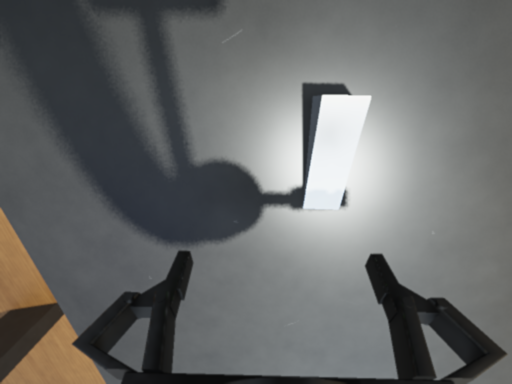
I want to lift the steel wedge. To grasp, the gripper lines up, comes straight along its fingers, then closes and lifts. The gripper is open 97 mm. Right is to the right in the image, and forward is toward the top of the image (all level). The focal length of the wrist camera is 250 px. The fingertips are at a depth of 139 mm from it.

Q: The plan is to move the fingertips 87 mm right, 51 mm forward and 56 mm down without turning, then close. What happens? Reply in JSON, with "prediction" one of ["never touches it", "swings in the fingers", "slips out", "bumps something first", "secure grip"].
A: {"prediction": "bumps something first"}
